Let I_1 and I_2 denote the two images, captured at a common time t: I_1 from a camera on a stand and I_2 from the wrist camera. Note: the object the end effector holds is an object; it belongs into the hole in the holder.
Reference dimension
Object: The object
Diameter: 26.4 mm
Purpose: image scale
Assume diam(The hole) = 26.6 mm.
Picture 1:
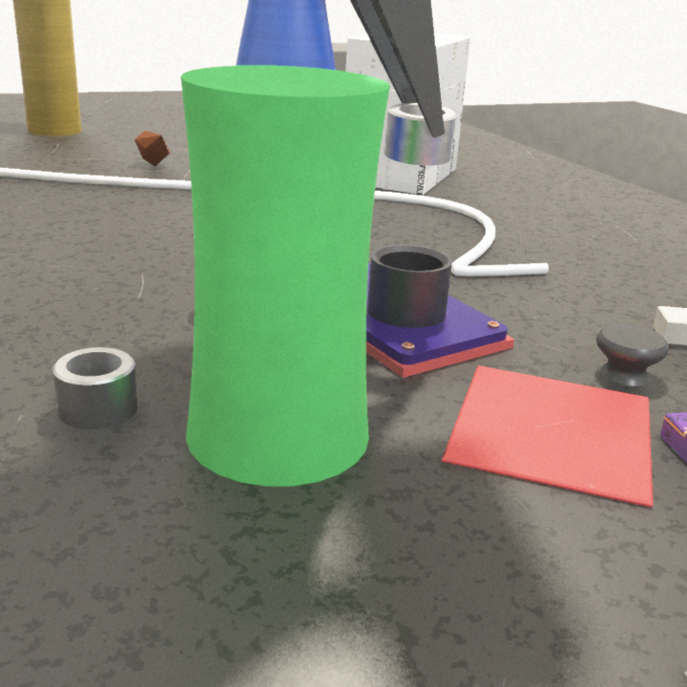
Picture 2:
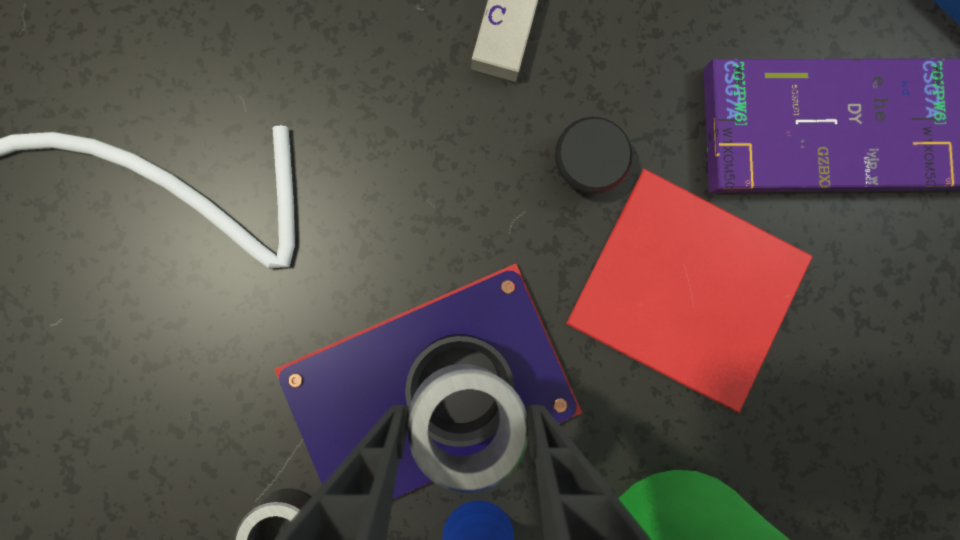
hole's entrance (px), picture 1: [411, 257]
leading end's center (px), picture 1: [417, 155]
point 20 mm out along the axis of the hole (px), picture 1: [416, 211]
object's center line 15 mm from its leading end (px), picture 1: [421, 117]
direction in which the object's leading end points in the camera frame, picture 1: [-0.07, 0.87, 0.48]
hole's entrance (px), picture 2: [460, 391]
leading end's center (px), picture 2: [463, 418]
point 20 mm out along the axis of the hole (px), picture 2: [461, 399]
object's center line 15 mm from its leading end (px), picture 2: [468, 429]
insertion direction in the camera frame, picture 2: [-0.04, 0.07, 1.00]
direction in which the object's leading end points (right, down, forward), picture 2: [-0.10, 0.08, 0.99]
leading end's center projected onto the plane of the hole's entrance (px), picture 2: [460, 396]
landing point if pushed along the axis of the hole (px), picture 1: [407, 257]

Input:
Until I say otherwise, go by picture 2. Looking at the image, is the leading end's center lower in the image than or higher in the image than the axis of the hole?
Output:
lower

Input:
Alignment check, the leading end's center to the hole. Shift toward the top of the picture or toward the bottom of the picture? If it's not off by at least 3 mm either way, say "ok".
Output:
ok

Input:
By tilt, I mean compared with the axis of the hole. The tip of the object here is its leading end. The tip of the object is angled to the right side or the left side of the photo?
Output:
It is angled to the left side.

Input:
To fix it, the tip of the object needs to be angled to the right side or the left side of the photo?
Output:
It needs to be angled to the right side.

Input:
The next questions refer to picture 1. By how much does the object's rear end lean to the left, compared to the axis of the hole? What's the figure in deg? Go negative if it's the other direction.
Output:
-1
